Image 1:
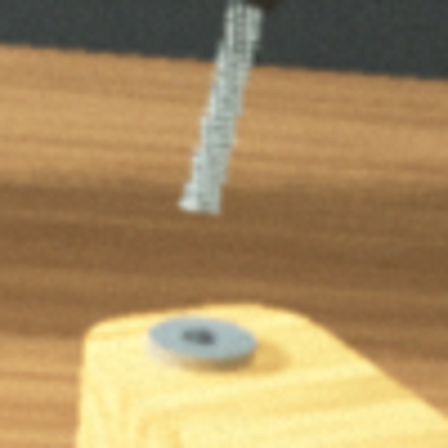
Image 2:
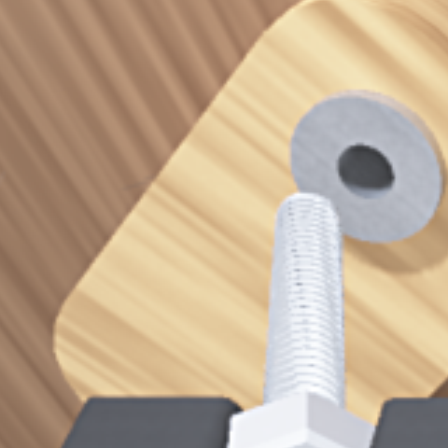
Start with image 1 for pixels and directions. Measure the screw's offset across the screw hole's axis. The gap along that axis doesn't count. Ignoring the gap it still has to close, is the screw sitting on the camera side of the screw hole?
No
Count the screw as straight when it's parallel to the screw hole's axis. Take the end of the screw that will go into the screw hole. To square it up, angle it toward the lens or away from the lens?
Away from the lens
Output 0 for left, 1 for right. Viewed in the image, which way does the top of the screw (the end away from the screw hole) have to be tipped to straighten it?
0
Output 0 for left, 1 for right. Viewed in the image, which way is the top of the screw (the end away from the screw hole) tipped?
1
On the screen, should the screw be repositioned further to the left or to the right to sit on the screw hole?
It should be repositioned further to the right.
